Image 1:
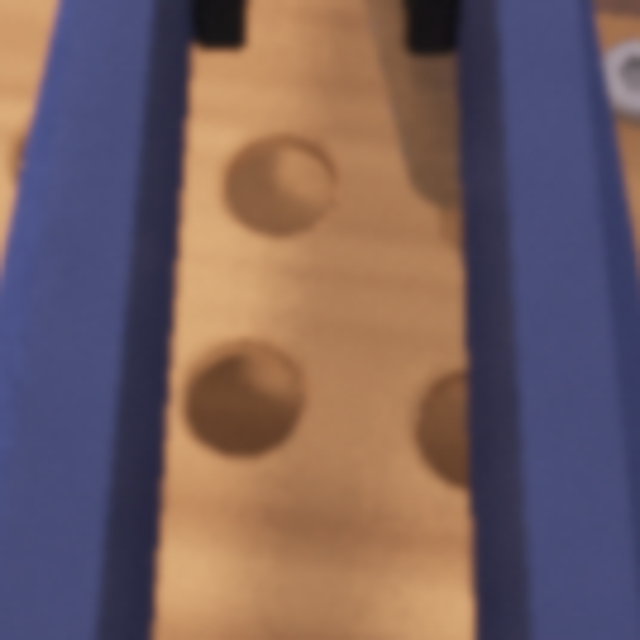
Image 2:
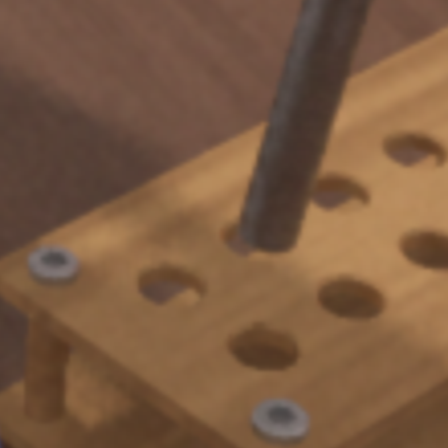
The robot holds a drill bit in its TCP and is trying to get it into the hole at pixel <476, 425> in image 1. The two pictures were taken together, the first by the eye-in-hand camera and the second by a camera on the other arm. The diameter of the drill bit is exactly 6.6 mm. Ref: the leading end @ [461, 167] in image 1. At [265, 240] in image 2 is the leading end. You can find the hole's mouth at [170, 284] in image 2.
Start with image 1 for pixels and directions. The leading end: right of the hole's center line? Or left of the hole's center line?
left

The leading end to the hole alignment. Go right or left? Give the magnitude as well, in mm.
2 mm right

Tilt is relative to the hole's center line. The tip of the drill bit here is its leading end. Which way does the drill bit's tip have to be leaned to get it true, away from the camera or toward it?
Away

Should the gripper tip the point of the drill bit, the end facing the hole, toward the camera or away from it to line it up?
Away from it

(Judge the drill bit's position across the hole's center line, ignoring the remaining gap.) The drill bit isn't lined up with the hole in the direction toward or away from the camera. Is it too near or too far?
Too far

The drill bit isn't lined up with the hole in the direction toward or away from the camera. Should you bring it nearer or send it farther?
Nearer
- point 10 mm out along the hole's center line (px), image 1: [484, 353]
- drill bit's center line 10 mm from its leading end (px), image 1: [441, 70]
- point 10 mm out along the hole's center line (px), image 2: [177, 214]
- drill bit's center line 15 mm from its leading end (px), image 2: [299, 124]
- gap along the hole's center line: 12 mm
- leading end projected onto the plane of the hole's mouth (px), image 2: [254, 321]
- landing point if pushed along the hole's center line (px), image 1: [455, 256]
